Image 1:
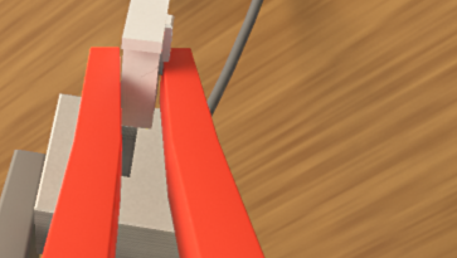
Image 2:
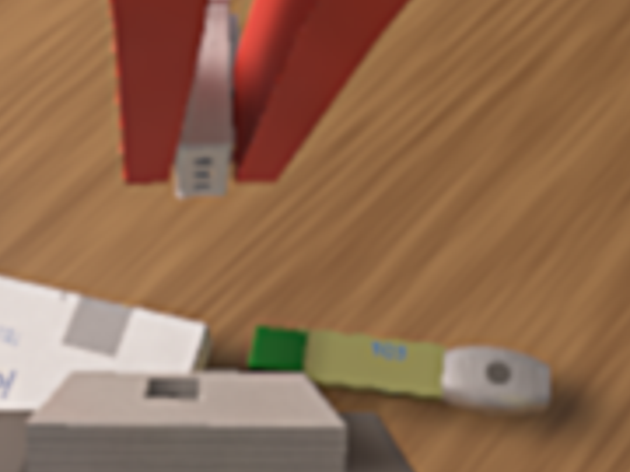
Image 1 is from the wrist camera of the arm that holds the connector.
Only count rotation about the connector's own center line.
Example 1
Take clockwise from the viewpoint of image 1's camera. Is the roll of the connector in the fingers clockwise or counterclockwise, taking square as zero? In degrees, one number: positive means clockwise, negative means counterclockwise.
8

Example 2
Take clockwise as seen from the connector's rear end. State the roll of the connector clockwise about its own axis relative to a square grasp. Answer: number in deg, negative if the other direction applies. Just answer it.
8
